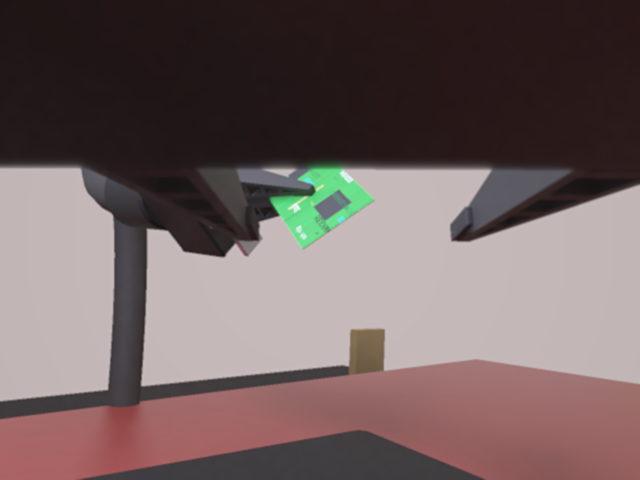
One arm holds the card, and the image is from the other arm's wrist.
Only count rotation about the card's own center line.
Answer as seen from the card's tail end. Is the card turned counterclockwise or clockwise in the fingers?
clockwise
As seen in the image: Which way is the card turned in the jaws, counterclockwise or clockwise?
counterclockwise
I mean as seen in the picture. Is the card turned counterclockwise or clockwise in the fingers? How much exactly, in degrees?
counterclockwise, 4 degrees
